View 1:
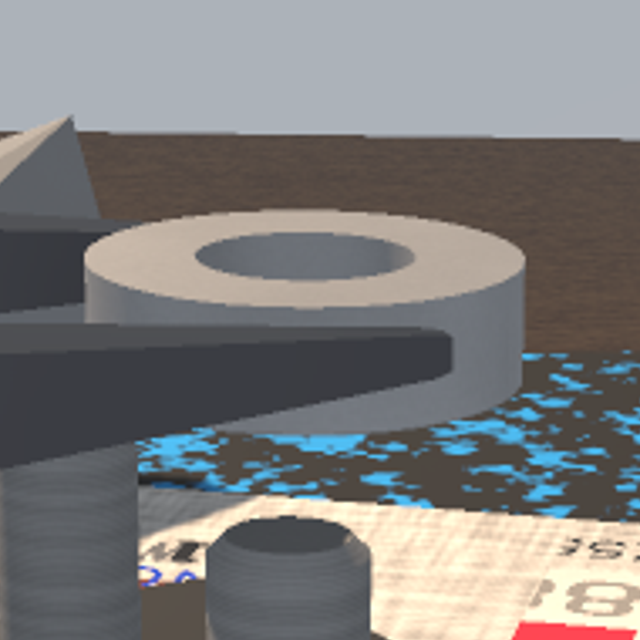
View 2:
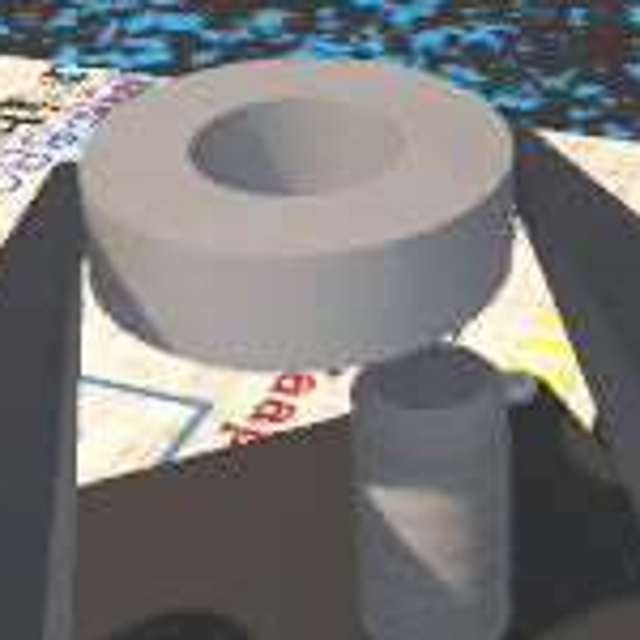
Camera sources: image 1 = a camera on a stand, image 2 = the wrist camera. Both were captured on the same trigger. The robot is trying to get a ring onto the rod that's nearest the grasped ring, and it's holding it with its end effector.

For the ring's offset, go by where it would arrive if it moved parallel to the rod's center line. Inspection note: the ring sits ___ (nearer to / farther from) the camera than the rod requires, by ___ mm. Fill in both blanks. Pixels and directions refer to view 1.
Farther from, 14.3 mm
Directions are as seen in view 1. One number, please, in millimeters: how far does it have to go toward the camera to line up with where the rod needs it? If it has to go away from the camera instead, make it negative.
+14.3 mm
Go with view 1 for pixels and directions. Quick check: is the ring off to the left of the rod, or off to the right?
It's off to the right.
